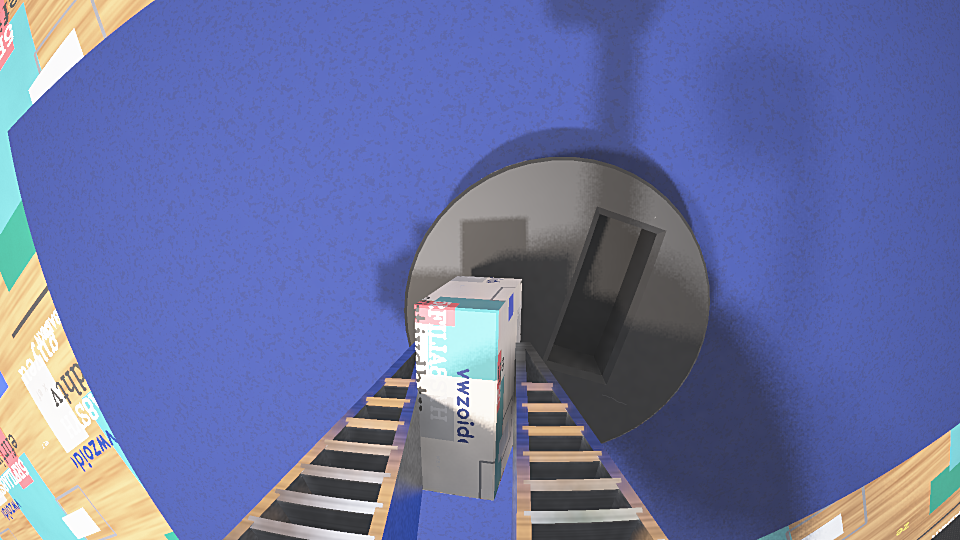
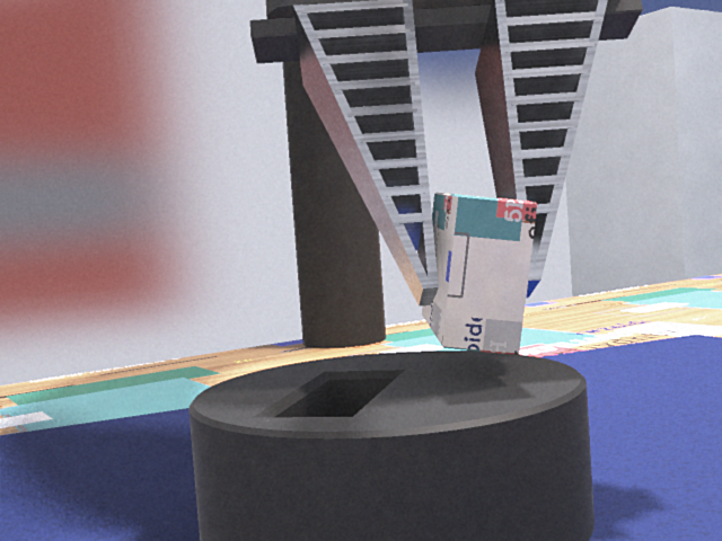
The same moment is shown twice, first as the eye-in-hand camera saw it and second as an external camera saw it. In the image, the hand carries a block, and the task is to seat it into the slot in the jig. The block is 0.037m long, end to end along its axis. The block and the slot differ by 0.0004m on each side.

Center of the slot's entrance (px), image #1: (603, 300)
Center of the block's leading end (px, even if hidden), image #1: (488, 357)
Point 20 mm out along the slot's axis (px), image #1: (616, 320)
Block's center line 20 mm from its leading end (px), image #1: (473, 383)
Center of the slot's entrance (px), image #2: (336, 391)
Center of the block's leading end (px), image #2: (465, 333)
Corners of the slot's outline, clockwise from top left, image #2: (263, 415), (329, 372), (396, 371), (346, 414)
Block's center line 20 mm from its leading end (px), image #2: (473, 260)
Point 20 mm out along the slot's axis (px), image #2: (330, 312)
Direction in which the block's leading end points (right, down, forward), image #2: [-0.10, 0.99, 0.10]
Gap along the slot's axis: 9.9 mm
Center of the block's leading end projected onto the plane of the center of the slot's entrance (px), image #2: (467, 369)
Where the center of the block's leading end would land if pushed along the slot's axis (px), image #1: (489, 345)
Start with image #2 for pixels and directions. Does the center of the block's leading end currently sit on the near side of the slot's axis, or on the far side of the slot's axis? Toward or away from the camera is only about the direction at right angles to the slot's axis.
Far side
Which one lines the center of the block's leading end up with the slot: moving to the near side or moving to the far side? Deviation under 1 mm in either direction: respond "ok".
Near side
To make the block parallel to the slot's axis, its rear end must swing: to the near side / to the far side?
Far side
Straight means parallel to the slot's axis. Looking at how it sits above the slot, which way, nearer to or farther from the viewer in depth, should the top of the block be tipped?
Away from the viewer
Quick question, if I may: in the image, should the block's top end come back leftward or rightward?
It should come back 9.8° leftward.
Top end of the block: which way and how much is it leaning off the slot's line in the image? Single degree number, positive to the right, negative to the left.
9.8°
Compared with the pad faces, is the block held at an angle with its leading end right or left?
Left
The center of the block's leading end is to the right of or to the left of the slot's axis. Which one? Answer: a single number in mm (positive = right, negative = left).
+34.5
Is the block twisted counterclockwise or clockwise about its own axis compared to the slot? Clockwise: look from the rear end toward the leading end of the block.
Counterclockwise
